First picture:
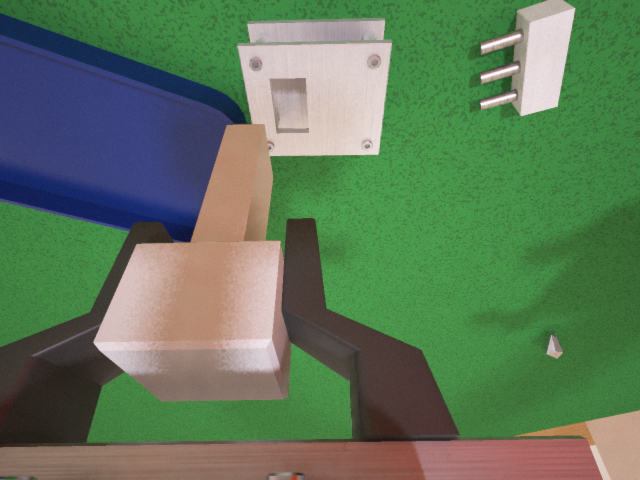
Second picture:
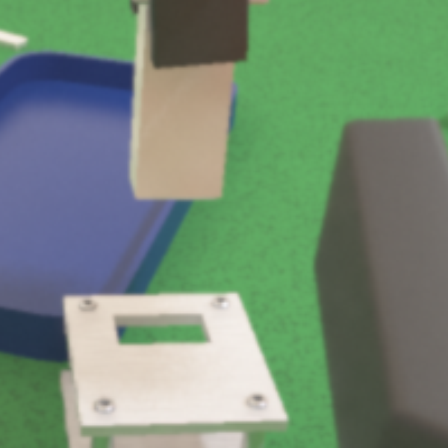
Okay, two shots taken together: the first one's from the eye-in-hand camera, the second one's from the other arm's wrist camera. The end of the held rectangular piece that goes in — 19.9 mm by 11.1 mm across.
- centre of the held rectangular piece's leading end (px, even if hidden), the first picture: (252, 150)
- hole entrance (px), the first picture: (290, 107)
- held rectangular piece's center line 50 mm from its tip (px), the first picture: (225, 282)
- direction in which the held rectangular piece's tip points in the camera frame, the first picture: [-0.01, -0.76, 0.65]
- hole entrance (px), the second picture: (161, 328)
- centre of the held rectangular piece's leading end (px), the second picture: (174, 190)
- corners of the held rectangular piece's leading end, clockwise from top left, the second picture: (134, 182), (208, 181), (215, 198), (139, 199)
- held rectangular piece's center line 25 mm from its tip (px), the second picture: (181, 90)
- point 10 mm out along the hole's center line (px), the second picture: (164, 292)
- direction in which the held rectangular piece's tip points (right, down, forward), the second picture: [-0.04, 0.89, 0.46]
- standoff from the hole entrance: 32 mm
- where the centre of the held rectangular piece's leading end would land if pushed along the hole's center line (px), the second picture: (165, 307)
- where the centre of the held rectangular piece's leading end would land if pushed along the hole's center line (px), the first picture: (264, 101)
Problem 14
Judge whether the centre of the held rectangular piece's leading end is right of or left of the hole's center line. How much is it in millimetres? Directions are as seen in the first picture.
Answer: left, 10 mm
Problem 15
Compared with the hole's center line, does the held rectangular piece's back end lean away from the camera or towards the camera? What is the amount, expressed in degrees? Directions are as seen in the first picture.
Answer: 0 degrees
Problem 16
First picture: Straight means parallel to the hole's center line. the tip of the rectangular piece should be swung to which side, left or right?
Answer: right
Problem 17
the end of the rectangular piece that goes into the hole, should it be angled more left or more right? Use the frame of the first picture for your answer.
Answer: right
